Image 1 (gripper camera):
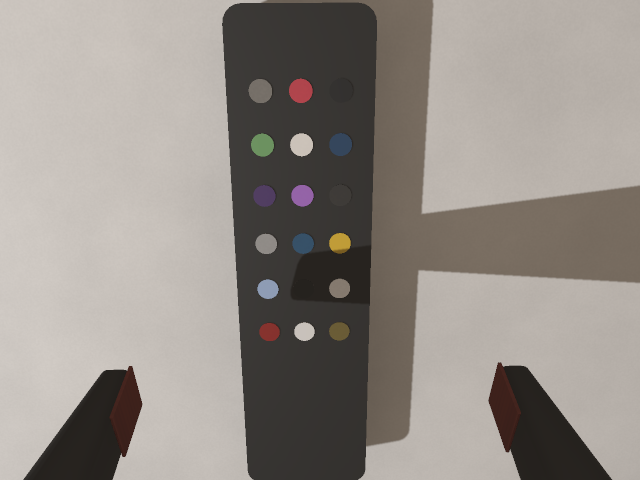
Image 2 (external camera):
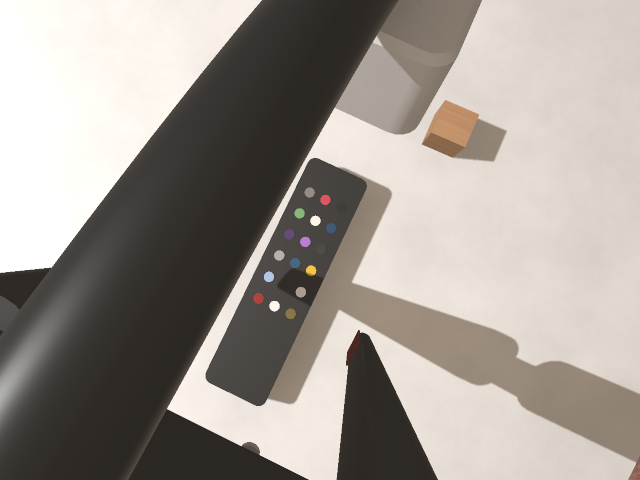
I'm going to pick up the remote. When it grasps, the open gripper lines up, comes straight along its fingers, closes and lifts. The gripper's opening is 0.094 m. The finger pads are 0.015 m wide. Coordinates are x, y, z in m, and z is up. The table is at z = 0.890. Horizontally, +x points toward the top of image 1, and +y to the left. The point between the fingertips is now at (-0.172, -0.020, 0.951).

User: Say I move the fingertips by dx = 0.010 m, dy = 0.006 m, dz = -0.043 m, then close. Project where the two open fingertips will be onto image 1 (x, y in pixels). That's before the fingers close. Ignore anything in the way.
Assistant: (157, 287) and (438, 284)

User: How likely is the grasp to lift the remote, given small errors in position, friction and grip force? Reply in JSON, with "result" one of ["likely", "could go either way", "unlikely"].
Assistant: {"result": "could go either way"}
